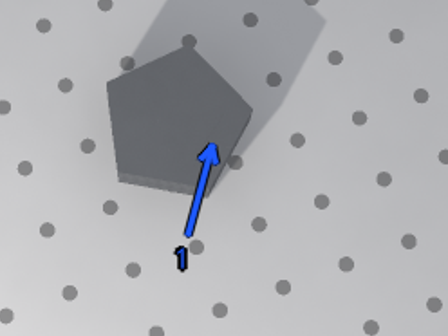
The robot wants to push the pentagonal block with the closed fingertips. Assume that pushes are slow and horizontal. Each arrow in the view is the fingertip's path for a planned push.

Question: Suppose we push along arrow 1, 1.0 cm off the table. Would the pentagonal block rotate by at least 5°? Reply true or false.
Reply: true
